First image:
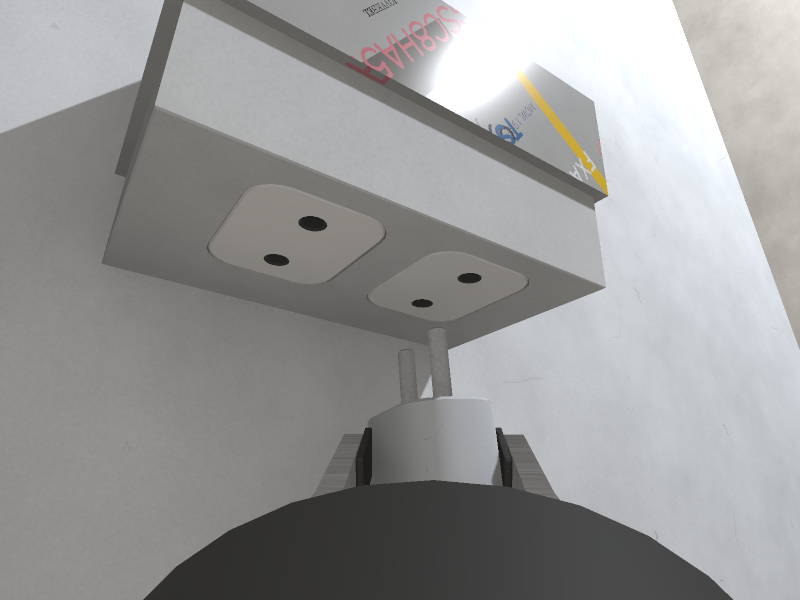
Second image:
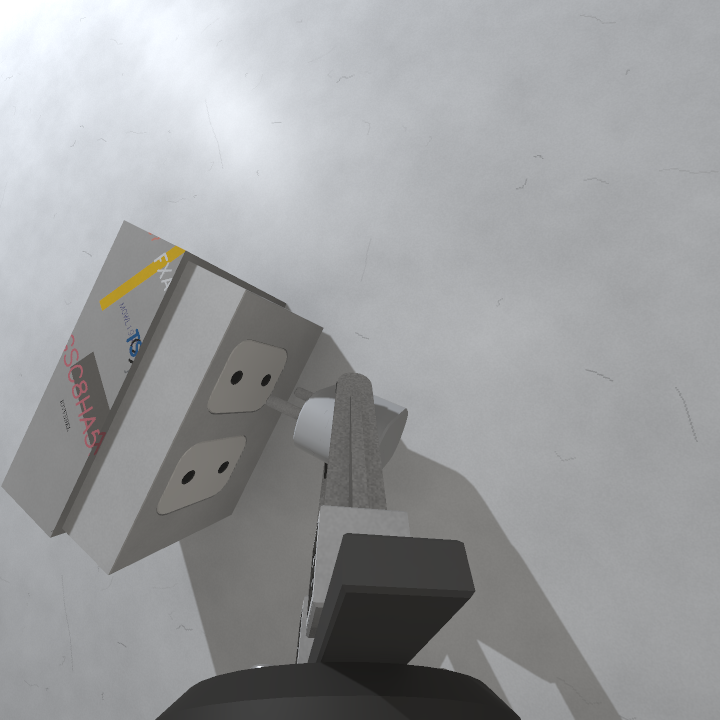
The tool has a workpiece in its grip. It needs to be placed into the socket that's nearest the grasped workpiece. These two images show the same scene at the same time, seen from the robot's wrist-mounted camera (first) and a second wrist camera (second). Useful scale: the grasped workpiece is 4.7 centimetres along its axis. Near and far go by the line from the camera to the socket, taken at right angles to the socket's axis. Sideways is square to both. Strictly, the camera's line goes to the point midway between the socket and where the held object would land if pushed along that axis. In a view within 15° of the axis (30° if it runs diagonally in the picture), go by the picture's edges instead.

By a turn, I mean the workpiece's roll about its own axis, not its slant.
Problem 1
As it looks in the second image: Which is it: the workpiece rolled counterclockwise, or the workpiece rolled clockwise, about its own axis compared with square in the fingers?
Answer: Clockwise
